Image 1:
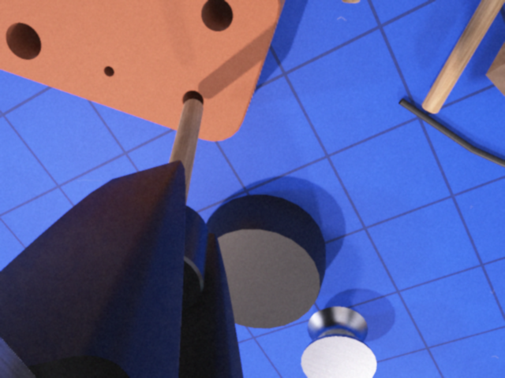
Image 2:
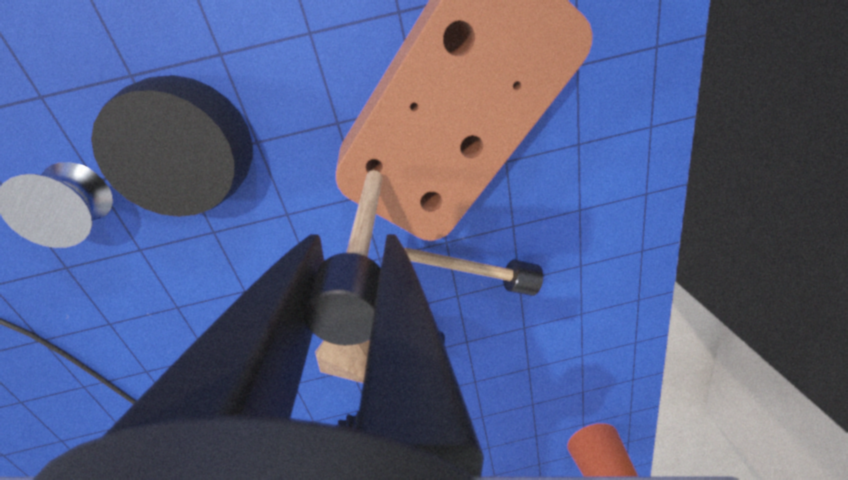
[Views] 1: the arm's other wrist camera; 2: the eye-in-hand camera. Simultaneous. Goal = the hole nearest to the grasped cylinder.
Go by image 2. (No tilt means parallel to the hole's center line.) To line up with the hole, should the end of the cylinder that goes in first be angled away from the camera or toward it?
away
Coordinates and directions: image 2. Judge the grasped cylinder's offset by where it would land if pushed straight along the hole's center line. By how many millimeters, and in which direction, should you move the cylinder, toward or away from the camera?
2 mm toward the camera
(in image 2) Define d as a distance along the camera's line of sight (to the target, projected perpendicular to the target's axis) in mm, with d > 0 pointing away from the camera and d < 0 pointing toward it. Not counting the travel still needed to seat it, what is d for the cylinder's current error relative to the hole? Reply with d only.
2
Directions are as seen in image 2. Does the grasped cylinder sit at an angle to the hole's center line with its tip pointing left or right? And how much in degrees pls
right, 7 deg
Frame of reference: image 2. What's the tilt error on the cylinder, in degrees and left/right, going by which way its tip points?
7° right
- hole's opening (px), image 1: (193, 100)
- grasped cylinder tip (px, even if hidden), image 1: (193, 107)
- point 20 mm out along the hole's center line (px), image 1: (177, 124)
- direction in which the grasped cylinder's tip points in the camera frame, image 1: [0.00, -0.56, 0.83]
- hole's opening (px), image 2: (374, 167)
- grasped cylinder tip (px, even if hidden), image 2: (374, 177)
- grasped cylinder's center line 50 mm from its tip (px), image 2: (356, 255)
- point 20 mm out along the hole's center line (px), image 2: (375, 186)
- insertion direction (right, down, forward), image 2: [-0.12, -0.48, 0.87]
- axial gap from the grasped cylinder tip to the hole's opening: 7 mm
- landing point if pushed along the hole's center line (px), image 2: (374, 171)
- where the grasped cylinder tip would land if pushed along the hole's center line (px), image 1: (198, 100)
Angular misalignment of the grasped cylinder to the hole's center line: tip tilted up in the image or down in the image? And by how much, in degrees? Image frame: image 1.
up, 5 deg
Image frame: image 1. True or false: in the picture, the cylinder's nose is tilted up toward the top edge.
True
